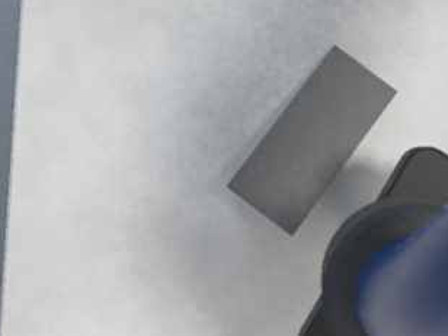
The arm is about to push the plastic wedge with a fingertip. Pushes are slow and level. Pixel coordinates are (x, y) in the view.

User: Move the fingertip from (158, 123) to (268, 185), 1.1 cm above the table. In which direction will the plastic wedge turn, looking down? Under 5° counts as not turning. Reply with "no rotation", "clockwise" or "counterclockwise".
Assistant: counterclockwise
